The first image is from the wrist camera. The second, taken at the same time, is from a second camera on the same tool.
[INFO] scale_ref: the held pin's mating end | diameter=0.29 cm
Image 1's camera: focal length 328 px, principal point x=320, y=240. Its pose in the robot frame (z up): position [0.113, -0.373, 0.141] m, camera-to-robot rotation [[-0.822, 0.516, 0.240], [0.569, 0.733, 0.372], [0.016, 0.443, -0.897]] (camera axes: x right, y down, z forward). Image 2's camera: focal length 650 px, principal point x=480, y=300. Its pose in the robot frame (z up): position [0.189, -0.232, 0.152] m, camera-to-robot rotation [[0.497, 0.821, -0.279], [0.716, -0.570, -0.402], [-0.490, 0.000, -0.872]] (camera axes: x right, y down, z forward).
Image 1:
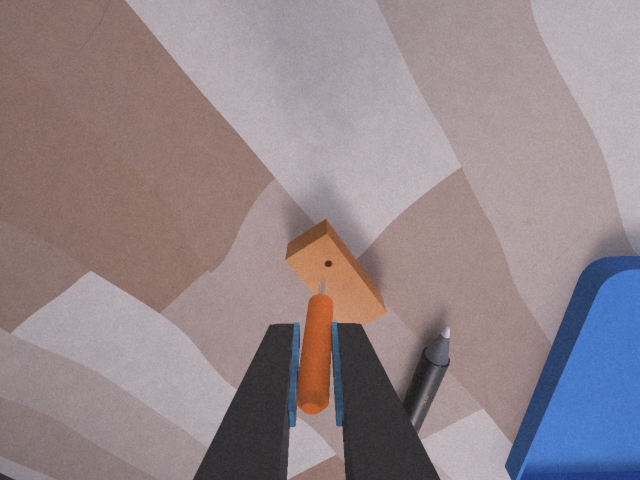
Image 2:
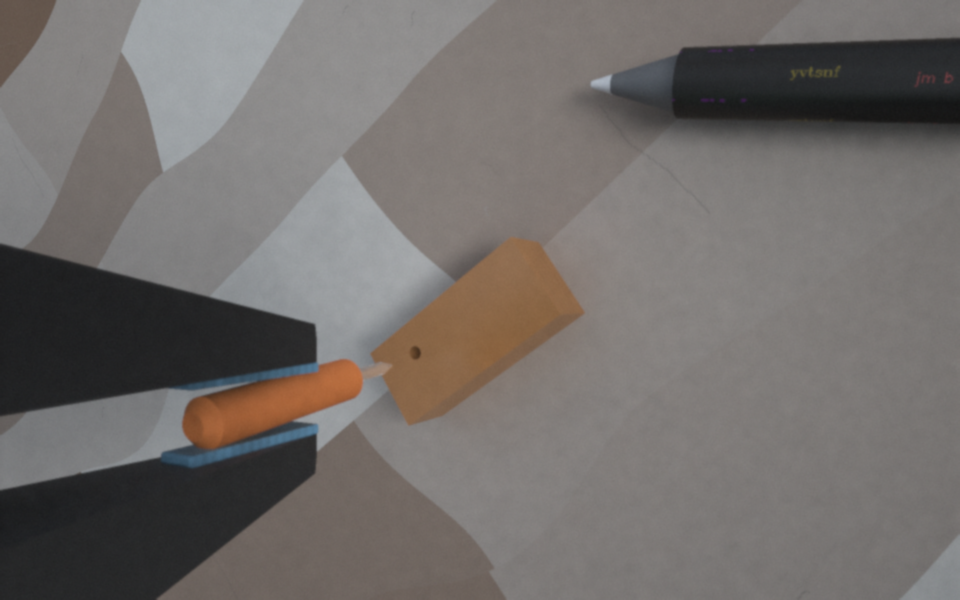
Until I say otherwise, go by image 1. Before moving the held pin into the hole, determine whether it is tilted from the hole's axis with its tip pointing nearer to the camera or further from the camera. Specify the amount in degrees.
4 degrees nearer

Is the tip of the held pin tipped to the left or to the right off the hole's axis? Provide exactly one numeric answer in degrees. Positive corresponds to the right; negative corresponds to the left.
+5

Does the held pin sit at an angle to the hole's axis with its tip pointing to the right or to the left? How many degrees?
5 degrees right

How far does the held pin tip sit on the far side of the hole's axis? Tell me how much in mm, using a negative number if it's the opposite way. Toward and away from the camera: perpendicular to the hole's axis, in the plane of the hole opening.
-0.6

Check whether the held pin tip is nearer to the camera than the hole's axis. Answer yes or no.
yes

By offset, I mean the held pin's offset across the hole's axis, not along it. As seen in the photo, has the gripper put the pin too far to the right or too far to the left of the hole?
It has put it too far to the left.

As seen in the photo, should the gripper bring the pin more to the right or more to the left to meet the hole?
It should bring it more to the right.

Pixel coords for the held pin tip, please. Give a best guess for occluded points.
x=323, y=274

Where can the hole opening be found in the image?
x=328, y=263

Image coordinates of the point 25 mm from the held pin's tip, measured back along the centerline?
x=319, y=319

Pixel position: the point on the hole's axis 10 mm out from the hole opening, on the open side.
x=329, y=277

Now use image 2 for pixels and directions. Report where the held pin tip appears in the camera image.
x=391, y=365

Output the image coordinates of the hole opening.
x=415, y=352

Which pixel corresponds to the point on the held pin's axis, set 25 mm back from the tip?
x=321, y=387

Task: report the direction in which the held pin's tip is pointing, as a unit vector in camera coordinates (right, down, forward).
[0.43, -0.08, 0.90]

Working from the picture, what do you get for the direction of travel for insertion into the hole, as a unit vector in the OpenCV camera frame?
[0.49, 0.00, 0.87]

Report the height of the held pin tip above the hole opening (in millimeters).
8.7

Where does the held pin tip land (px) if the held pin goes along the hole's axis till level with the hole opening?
x=413, y=361

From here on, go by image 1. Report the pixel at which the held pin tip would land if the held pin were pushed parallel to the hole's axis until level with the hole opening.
x=323, y=262

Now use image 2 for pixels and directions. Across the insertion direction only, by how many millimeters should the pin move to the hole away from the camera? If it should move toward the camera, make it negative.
-0.8 mm
